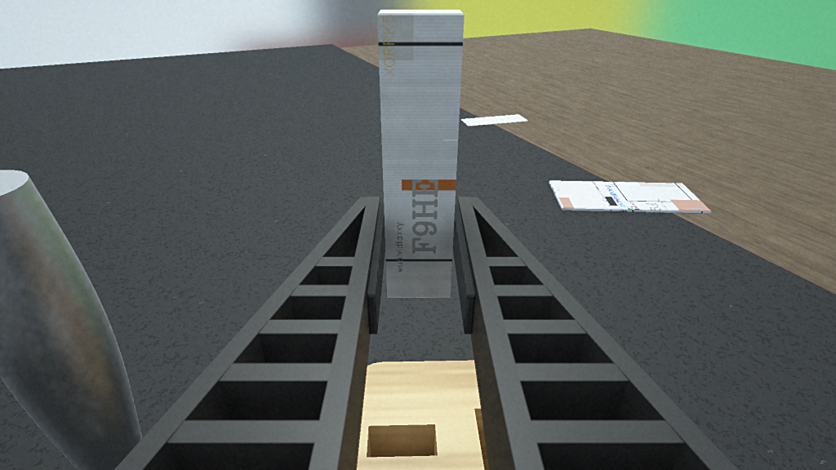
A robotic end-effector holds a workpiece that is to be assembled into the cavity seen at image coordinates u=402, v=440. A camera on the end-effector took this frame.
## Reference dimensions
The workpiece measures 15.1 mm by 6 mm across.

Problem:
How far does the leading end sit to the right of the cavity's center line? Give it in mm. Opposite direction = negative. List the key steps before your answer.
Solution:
Leading end at (418, 290), cavity at (402, 440)
Gap along the axis ≈ 43.5 mm
Pushed straight in, it lands at (417, 409)
Its miss has a component of 15.9 px right
Scale that way ≈ 3.54 px/mm
Offset = 15.9 / 3.54 = 4.5 mm
So: +4.5
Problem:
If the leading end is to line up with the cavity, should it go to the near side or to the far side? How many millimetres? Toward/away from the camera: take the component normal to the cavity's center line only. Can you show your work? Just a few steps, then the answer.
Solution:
Leading end at (418, 290), cavity at (402, 440)
Gap along the axis ≈ 43.5 mm
Pushed straight in, it lands at (417, 409)
Its miss has a component of 30.4 px to the far side
Scale that way ≈ 3.02 px/mm
Offset = 30.4 / 3.02 = 10.1 mm
So: 10.1 mm to the near side
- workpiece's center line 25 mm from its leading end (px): (419, 199)
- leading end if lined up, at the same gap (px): (399, 317)
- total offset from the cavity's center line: 11.0 mm
